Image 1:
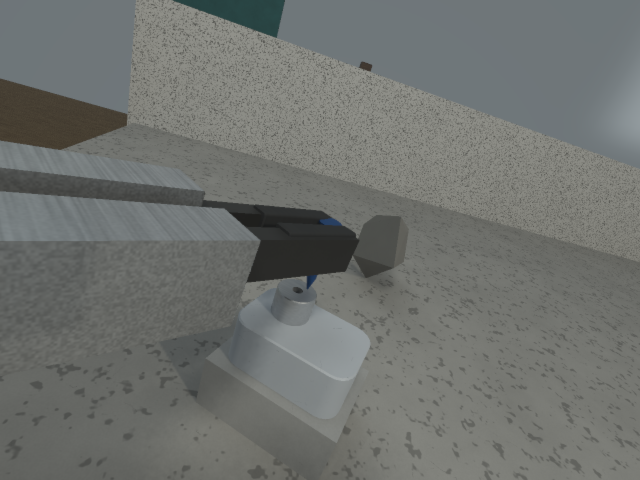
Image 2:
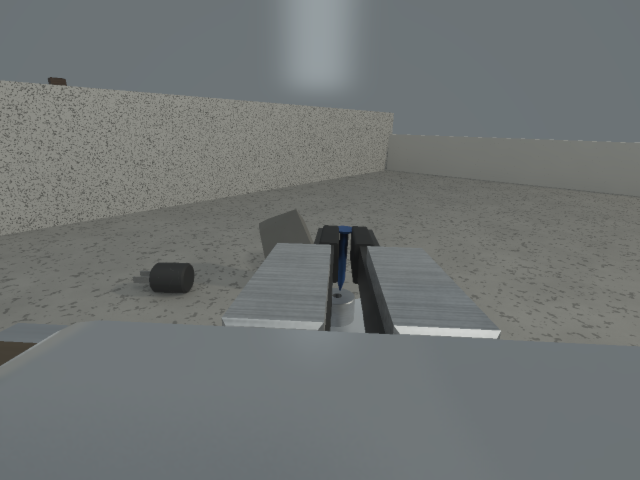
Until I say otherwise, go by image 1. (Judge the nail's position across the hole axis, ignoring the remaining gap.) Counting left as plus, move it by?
4.1 mm
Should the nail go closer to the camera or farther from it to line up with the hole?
Closer
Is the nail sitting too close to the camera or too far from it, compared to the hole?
Too far
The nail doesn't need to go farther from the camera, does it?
No, it doesn't.
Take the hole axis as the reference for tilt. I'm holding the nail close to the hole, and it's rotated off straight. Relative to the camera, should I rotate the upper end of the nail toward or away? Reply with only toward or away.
away
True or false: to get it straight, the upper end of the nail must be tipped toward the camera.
False
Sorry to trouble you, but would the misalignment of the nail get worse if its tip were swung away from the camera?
Yes
